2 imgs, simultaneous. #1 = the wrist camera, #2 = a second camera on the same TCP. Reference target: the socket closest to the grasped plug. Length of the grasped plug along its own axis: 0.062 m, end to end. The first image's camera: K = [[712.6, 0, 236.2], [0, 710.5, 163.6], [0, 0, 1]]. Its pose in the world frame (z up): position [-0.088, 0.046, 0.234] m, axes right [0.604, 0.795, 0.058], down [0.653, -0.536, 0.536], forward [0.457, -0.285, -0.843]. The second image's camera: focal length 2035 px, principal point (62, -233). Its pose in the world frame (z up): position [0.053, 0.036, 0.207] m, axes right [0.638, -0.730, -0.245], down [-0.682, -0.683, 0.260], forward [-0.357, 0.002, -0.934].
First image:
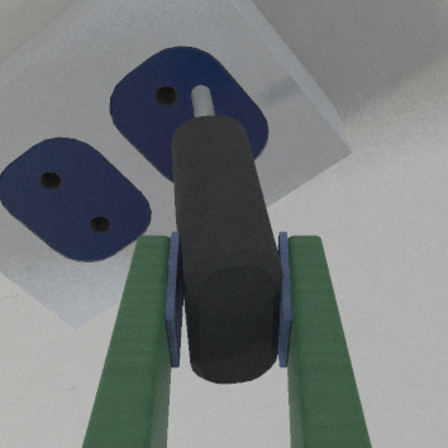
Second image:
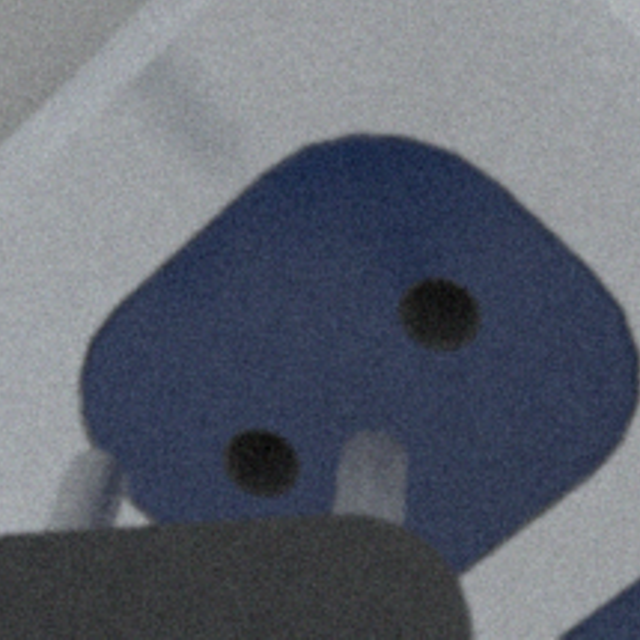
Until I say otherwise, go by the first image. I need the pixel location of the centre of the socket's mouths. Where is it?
(190, 122)

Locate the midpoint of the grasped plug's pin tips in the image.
(201, 127)

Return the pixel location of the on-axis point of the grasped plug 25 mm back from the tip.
(212, 192)

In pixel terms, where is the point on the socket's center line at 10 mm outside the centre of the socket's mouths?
(190, 142)

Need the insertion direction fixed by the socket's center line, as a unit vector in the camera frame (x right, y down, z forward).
[-0.06, -0.54, 0.84]

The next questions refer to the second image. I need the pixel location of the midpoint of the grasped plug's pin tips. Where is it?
(233, 466)

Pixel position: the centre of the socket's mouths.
(348, 390)

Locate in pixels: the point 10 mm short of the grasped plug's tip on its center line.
(215, 547)

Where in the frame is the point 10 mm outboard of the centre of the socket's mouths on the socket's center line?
(331, 470)

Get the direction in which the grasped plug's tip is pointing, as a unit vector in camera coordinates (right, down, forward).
[0.20, -0.18, 0.96]

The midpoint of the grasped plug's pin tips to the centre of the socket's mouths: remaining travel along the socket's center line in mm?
13 mm

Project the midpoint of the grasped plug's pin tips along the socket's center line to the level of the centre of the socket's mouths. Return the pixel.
(263, 361)

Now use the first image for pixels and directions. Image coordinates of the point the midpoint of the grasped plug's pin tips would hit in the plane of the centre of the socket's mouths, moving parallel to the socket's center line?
(200, 101)

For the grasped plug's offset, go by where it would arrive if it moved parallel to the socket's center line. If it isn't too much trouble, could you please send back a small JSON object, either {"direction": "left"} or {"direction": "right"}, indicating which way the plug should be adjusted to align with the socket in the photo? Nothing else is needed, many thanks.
{"direction": "left"}

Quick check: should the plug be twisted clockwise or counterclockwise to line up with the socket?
counterclockwise

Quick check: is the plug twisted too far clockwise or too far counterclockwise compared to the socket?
clockwise

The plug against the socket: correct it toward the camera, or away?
away

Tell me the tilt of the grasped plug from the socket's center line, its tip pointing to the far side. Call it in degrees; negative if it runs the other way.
-4

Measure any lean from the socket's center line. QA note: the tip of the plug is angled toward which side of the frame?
Left

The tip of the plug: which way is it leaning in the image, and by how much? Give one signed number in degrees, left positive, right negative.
4°

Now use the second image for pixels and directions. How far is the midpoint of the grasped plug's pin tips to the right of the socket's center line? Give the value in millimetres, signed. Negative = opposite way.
-6

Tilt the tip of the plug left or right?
Right
